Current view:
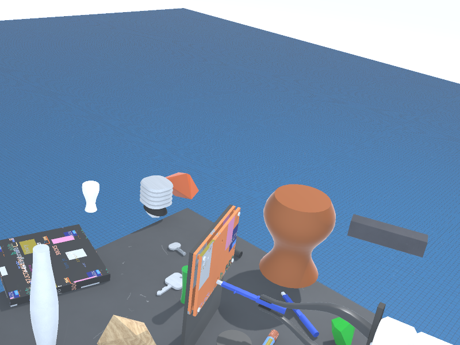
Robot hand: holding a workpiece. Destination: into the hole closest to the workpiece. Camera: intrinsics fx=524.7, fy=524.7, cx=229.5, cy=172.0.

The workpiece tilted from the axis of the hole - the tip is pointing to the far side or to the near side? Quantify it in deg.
4° to the near side
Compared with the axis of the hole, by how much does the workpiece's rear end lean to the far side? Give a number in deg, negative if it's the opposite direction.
4
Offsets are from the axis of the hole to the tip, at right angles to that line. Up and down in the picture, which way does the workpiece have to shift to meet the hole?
Up
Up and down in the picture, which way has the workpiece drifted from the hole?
Down
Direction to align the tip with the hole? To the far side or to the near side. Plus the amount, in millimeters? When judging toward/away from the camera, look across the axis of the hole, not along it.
Hard to tell from this view: probably between 14 mm to the near side and 6 mm to the far side. A closer look or another angle would help.
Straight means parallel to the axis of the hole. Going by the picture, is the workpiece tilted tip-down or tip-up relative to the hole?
tip-up
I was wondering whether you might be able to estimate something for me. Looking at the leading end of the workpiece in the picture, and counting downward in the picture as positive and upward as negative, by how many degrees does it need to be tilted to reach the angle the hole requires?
+5°
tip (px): (217, 281)
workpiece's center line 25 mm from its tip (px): (237, 290)
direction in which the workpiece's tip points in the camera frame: [-0.91, -0.35, 0.23]
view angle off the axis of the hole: 76°
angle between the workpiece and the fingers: 11°
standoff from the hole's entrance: 0 mm
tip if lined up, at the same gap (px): (218, 278)
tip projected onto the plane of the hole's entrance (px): (216, 281)
